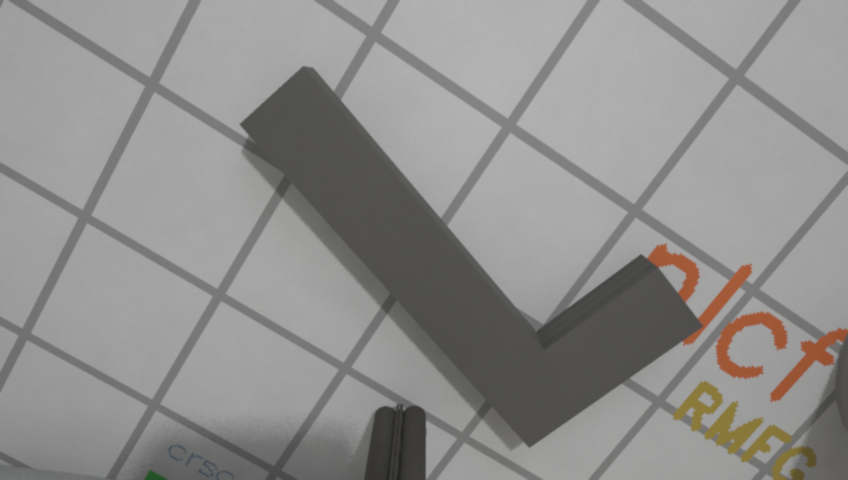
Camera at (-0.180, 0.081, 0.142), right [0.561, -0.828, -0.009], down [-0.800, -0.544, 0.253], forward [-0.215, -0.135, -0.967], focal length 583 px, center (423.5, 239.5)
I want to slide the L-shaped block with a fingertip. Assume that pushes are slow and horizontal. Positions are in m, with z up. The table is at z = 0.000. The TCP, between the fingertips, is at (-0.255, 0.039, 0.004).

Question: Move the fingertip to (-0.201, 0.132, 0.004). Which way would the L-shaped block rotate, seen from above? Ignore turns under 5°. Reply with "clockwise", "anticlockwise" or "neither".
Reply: neither

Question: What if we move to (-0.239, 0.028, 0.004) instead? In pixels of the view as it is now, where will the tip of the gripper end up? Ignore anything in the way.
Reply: (469, 395)

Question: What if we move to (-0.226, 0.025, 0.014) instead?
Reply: (511, 386)
